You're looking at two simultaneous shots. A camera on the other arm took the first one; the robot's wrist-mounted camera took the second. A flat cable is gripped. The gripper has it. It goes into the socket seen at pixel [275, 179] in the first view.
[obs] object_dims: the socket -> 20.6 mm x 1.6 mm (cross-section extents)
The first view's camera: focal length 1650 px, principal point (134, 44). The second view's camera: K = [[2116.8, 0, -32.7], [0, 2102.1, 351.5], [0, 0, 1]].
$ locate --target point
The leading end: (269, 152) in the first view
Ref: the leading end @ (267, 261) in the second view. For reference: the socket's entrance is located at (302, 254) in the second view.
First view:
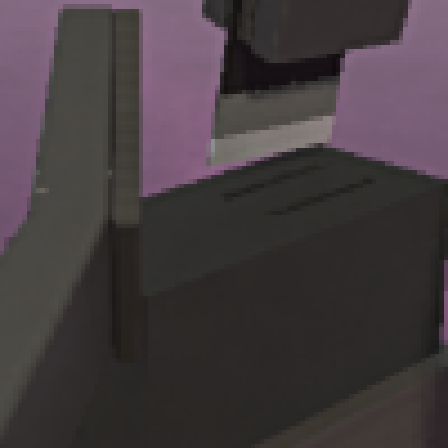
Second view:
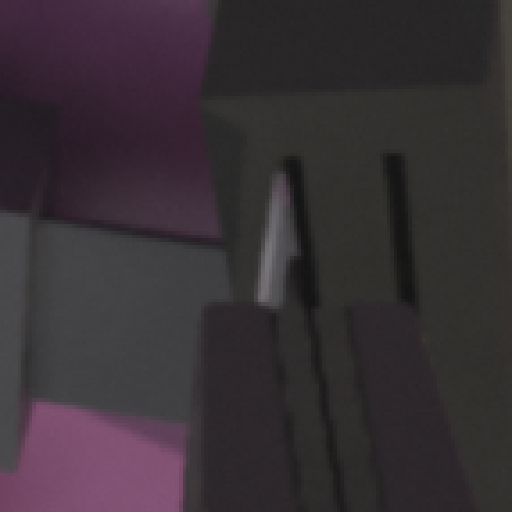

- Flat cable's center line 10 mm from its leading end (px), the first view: (280, 84)
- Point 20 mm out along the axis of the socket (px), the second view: (279, 419)
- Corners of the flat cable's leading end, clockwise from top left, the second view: (275, 172), (285, 172), (261, 343), (251, 343)
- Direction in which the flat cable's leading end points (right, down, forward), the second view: [0.00, -0.71, 0.70]
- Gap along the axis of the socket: 2.7 mm
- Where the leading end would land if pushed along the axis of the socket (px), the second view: (270, 240)
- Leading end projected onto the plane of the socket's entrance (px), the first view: (268, 172)

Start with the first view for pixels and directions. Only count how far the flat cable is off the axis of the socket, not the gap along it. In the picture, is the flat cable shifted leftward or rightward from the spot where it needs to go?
It's shifted leftward.

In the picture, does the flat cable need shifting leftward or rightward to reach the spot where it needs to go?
It needs shifting rightward.

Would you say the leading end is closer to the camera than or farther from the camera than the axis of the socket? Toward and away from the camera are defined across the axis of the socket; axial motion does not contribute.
Farther

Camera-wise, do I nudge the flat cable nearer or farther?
nearer

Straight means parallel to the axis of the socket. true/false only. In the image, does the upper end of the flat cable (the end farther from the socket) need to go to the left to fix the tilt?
true

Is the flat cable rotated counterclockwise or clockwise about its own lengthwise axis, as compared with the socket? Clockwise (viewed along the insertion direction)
Clockwise

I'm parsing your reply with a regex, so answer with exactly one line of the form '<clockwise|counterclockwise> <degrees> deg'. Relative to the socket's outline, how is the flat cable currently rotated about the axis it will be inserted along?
clockwise 13 deg

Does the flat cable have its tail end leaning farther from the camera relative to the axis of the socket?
No

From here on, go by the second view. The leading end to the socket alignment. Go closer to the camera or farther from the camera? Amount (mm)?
Farther, 1.1 mm

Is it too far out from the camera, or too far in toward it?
Too far in toward the camera, 1.1 mm.
